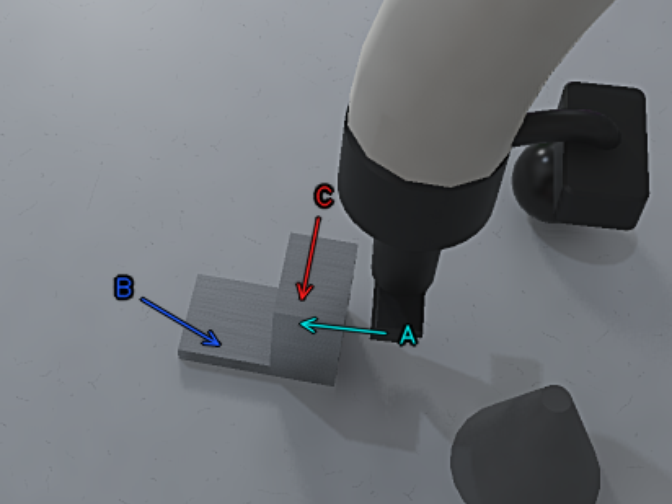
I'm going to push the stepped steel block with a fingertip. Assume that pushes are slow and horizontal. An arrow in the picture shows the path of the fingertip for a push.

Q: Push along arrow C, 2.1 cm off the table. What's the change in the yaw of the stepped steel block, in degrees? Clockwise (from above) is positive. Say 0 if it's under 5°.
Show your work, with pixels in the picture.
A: The push goes from (318, 218) to (302, 298).
In the picture, it goes mostly down.
The center of mass is at (297, 313). Projected to the push's height, it's at (297, 319).
The push's line passes through the center of mass.
Pushing down, through the center of mass, slides it with almost no turn.
Answer: 0
